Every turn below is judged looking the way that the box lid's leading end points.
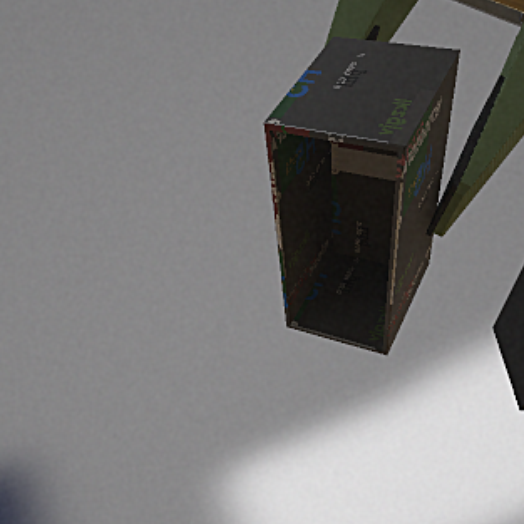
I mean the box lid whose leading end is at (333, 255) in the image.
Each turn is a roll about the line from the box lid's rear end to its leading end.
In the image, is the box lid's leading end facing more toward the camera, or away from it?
toward

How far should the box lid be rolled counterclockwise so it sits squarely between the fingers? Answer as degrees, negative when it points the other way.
16
